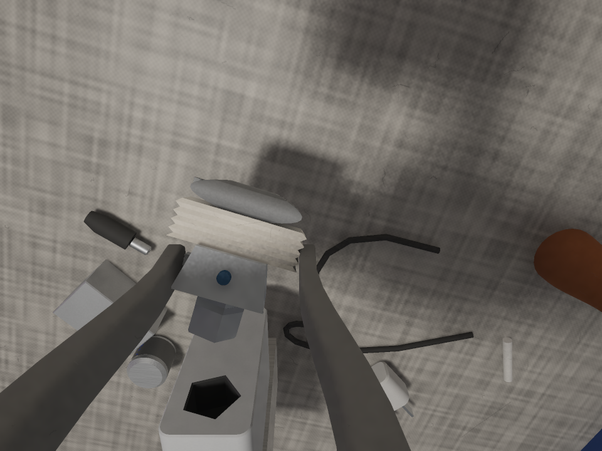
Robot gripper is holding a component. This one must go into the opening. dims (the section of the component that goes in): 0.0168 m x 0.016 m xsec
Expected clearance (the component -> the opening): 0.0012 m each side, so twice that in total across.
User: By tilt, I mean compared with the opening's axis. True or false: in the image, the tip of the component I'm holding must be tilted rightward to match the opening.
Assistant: True

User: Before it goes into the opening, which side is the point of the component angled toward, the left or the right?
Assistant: It's angled toward the left.

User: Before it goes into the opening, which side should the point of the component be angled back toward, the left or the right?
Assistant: It should be angled back toward the right.

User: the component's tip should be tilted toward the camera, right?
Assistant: no

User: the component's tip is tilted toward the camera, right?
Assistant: yes

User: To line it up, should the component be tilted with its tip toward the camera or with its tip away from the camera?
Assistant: Tilt it 12.7° with its tip away from the camera.

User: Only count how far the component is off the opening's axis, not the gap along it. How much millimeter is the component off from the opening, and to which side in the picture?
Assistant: 2.2 mm to the right

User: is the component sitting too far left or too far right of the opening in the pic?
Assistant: too far right

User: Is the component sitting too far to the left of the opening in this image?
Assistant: No
